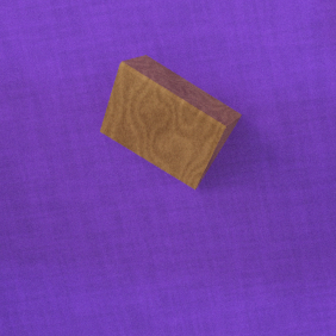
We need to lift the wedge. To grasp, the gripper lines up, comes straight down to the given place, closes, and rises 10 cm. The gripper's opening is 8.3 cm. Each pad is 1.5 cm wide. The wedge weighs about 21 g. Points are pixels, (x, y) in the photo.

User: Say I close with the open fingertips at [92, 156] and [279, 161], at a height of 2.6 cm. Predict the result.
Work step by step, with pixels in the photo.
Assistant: Way in: clear.
Between the pads: nothing. They close 0.4 cm short of it.
Answer: The fingers miss it, and close on air.
